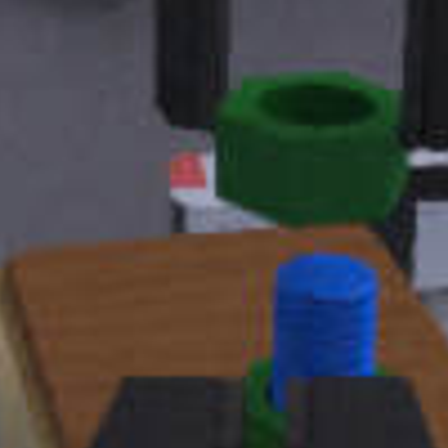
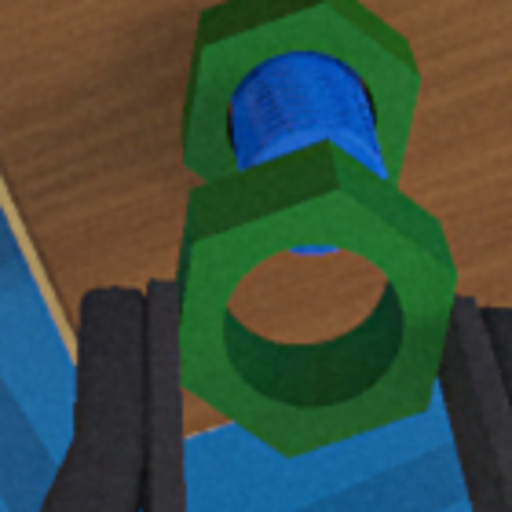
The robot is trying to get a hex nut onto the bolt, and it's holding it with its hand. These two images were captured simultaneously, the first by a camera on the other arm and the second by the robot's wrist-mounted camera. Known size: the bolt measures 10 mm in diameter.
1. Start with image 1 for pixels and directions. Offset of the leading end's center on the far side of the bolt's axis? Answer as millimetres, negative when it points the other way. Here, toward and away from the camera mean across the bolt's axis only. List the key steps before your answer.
Image 1: leading end at (312, 191), bolt at (326, 274)
Image 2: leading end at (302, 268), bolt at (314, 192)
Let g be the gap along the axis, d the offset away from image 1's camera, and s the offset to the right in image 1
s ≈ -1.5 mm
In image 1 it looks 7.6 mm out along the axis: 0.9 g + 0.44 d = 7.6
In image 2 it looks 4.6 mm out along the axis: 0.41 g - 0.91 d + 0.11 s = 4.6
Solving: g = 9.0 mm, d = -1.2 mm
=> -1.2
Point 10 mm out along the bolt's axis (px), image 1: (329, 176)
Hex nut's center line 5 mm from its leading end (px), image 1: (314, 140)
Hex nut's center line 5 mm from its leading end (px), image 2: (308, 302)
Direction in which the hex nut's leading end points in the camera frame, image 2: [0.00, -0.41, 0.91]
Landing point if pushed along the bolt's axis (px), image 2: (292, 210)
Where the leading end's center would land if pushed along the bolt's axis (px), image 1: (309, 279)
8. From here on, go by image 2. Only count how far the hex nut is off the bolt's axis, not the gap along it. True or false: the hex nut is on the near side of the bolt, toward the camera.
False
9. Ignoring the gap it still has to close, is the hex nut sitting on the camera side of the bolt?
No
